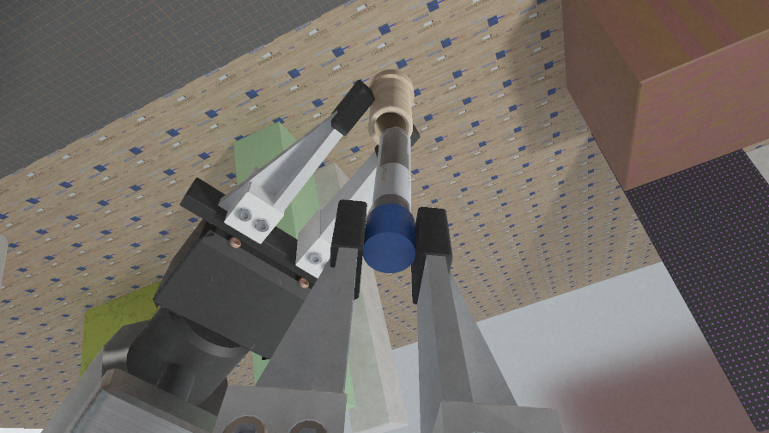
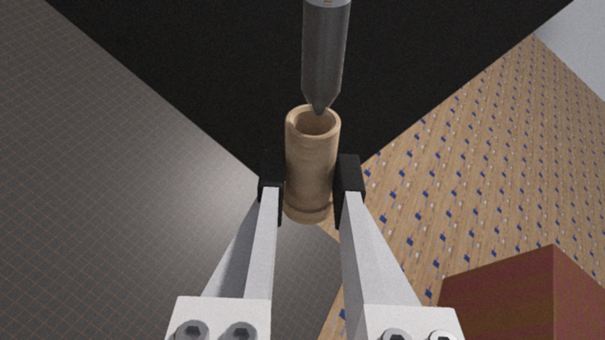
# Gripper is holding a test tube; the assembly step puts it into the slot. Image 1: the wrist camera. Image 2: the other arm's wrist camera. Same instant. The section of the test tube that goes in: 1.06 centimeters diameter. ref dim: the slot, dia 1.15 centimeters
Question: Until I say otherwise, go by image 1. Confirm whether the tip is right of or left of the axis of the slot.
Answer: right
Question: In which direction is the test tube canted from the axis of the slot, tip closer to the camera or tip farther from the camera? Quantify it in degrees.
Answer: 1 deg closer
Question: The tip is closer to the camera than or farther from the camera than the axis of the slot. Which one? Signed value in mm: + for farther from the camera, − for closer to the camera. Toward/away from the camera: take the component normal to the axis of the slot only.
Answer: 0
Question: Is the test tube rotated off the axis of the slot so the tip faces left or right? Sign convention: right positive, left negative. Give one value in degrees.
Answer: +1
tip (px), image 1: [395, 129]
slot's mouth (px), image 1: [390, 128]
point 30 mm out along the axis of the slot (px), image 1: [389, 167]
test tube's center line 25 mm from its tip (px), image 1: [393, 163]
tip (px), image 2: [318, 115]
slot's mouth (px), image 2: [312, 120]
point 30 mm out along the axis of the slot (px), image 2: [319, 18]
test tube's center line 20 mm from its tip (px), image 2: [323, 53]
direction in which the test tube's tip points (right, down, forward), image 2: [-0.03, 0.67, 0.75]
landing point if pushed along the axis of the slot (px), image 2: [318, 117]
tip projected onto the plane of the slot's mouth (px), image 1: [395, 128]
